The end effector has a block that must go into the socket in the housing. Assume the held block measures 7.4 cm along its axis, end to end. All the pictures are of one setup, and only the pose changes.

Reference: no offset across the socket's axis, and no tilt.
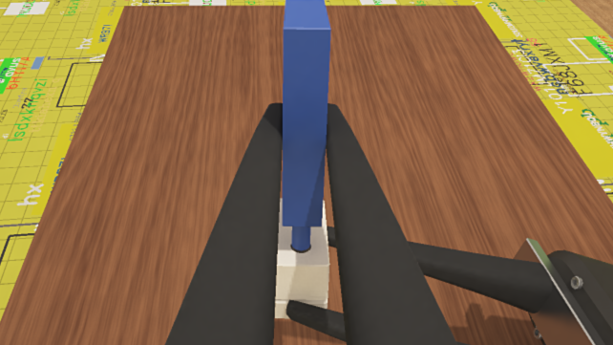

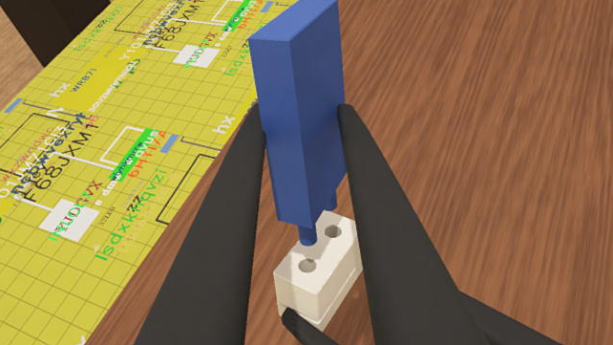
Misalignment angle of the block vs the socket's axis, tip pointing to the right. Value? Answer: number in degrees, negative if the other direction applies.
2.5
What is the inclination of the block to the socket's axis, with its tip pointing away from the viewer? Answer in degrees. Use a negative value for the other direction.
-3.4
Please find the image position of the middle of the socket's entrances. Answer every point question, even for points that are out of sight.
(320, 247)
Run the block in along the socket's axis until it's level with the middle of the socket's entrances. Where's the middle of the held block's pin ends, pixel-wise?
(320, 247)
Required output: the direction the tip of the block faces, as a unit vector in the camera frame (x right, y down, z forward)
[0.12, 0.87, 0.47]

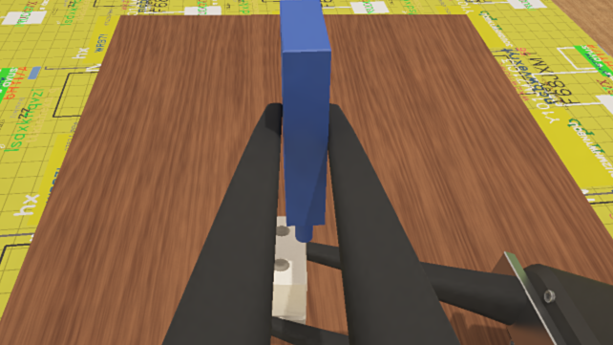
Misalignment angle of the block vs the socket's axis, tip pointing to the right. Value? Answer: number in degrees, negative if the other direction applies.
1.1
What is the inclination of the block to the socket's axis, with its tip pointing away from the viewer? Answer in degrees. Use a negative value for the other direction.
9.1
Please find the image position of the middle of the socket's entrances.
(281, 246)
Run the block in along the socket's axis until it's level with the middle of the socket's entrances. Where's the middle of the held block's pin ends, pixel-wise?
(301, 241)
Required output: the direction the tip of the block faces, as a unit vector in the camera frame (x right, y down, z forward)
[0.02, 0.83, 0.55]

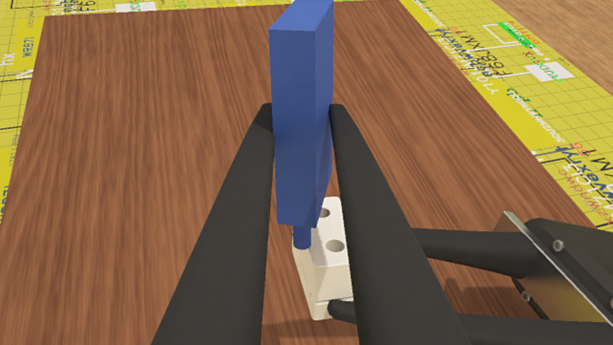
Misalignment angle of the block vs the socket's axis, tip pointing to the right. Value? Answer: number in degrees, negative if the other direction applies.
2.1
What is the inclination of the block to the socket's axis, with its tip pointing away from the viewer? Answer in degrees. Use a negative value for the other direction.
0.5
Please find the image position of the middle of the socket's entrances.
(327, 227)
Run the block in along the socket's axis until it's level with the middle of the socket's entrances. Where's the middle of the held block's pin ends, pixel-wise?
(307, 229)
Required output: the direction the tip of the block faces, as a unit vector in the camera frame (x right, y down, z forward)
[0.03, 0.91, 0.42]

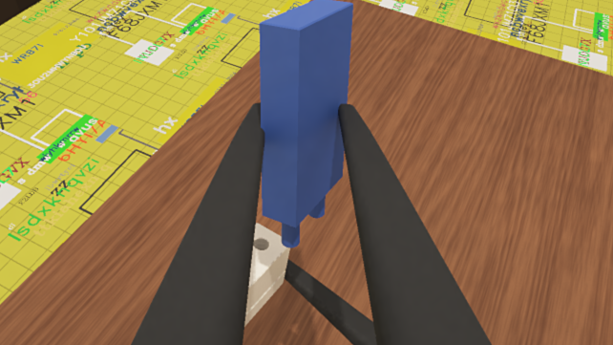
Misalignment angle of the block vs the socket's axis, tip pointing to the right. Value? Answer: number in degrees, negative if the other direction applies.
8.3
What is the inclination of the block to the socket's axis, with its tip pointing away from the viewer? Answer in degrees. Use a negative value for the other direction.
-4.5
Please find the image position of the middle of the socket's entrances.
(247, 257)
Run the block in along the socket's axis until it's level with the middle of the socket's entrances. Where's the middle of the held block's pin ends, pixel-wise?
(292, 278)
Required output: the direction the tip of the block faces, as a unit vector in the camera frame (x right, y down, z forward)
[-0.01, 0.91, 0.42]

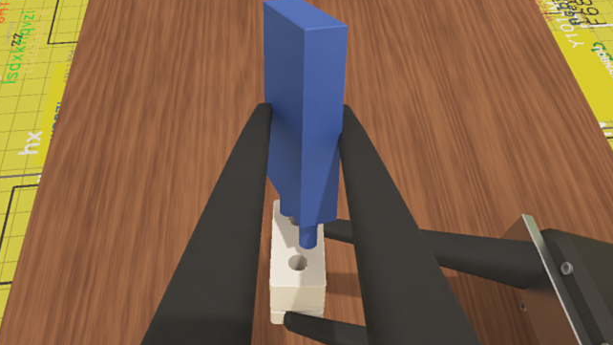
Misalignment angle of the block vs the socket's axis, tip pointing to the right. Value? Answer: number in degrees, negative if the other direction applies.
0.3
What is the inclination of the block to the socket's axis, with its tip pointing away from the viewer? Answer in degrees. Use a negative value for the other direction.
-13.1
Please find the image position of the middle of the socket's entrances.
(297, 239)
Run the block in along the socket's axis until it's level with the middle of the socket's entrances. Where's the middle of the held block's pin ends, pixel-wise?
(297, 234)
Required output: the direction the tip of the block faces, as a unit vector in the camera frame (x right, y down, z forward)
[-0.01, 0.91, 0.42]

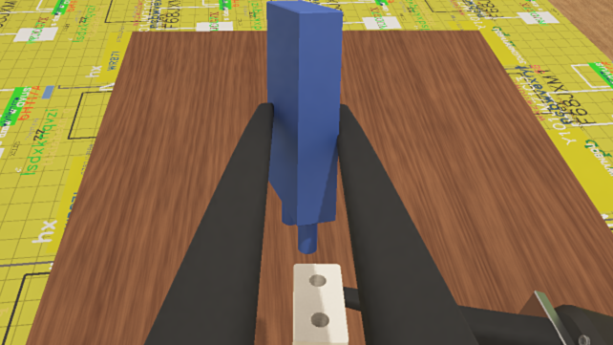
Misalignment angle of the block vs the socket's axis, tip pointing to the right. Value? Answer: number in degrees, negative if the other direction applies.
0.7
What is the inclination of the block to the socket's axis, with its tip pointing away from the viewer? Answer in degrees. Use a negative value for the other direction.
-7.9
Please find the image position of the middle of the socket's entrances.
(318, 298)
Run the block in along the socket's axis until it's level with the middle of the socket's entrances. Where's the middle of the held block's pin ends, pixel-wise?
(297, 299)
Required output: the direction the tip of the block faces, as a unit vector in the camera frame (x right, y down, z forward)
[0.00, 0.96, 0.29]

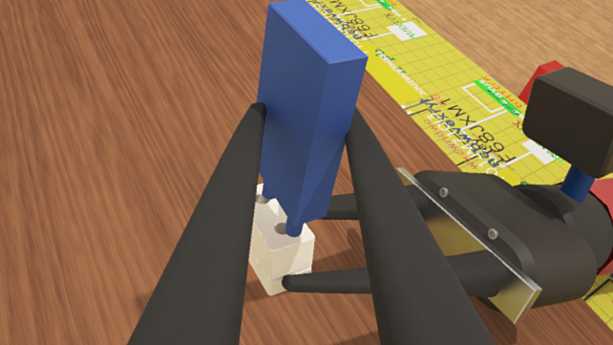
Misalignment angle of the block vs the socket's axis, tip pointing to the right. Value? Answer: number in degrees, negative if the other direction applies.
-4.6
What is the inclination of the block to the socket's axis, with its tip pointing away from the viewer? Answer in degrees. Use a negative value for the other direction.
7.7
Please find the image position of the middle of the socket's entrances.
(272, 212)
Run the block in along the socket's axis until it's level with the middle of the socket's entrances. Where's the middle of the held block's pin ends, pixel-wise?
(279, 229)
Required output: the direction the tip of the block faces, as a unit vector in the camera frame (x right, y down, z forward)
[-0.13, 0.79, 0.60]
